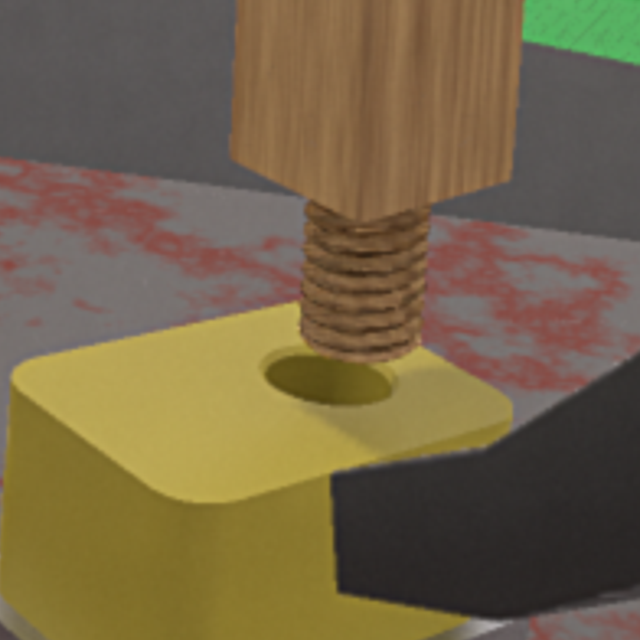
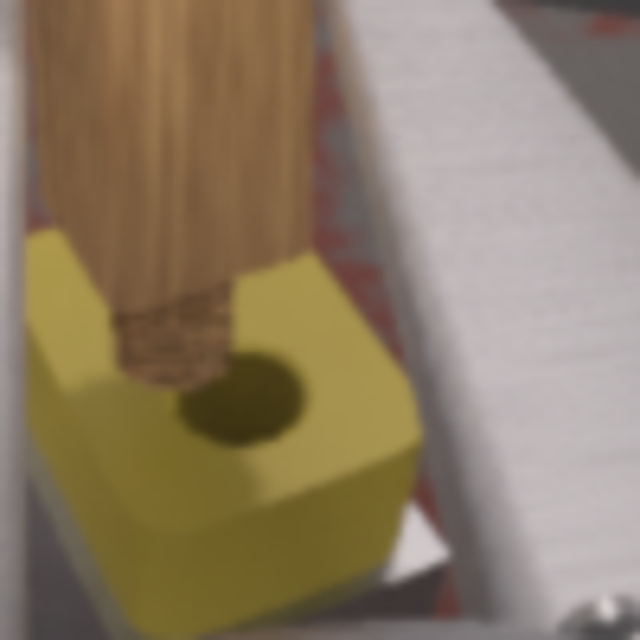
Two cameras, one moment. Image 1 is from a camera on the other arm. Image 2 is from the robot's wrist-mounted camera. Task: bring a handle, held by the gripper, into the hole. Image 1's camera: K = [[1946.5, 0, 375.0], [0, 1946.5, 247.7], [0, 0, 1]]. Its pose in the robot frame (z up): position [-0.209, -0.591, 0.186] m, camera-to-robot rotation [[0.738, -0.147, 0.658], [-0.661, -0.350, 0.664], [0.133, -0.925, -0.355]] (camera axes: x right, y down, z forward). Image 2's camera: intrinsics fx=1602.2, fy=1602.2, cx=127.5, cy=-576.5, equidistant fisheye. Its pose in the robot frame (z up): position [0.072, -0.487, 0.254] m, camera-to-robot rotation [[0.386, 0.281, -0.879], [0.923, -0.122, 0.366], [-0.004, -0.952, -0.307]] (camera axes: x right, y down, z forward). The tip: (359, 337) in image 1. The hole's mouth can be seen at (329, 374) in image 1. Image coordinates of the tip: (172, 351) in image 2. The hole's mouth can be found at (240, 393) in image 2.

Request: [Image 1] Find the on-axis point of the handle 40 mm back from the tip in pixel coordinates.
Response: (378, 33)
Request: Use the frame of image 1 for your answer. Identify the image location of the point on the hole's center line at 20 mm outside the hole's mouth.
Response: (348, 233)
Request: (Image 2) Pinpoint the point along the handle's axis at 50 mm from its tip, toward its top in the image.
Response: (167, 43)
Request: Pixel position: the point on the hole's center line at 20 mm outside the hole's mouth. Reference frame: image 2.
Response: (246, 298)
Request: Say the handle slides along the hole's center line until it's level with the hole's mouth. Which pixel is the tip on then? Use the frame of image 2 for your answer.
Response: (171, 394)
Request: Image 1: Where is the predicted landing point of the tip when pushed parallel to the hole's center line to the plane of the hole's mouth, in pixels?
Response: (350, 404)
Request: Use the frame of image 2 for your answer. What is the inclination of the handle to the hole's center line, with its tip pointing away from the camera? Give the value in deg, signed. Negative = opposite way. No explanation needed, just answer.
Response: -5
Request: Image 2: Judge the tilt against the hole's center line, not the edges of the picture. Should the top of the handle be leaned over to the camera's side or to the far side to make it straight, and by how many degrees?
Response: To the camera's side, 5 degrees.
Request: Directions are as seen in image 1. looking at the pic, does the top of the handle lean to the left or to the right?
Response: left
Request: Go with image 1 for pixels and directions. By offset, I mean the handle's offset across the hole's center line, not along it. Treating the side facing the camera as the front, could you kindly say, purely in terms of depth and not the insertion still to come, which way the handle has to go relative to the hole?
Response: Toward the back
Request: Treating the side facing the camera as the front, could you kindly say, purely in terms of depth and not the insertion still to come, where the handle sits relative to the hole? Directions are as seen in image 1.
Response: In front of it
